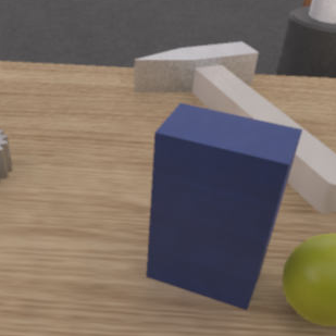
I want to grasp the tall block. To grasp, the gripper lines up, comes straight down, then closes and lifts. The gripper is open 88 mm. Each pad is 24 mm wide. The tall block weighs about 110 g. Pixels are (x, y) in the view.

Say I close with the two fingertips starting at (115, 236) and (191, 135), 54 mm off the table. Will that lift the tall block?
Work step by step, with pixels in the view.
Way in: clear.
The fingers overlap it by 27 mm from their tips.
Width at the pads: 30 mm
Once gripped, the pads press on it head-on.
Weight: about 110 g
Center of mass: (215, 211), 23 mm horizontally from the middle of where it's gripped
The pads can hold that.
Answer: Yes.
